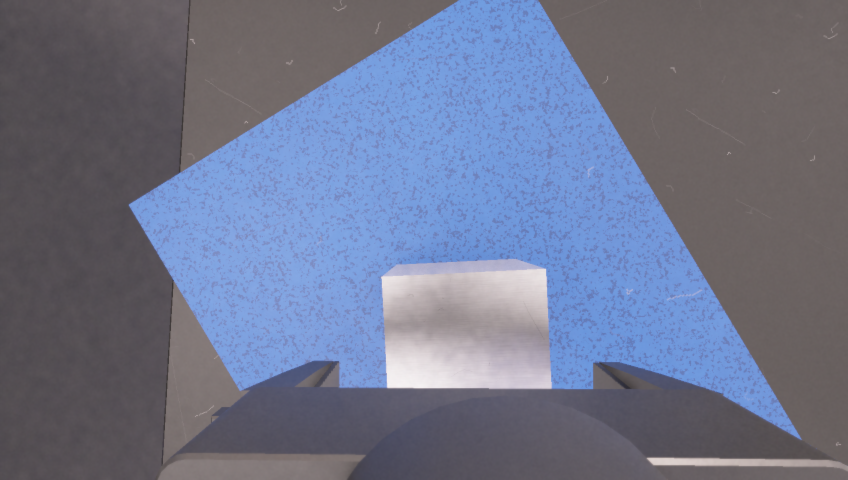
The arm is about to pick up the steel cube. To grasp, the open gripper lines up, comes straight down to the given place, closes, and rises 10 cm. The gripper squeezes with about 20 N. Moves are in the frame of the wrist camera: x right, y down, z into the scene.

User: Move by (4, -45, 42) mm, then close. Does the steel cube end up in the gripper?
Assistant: No.
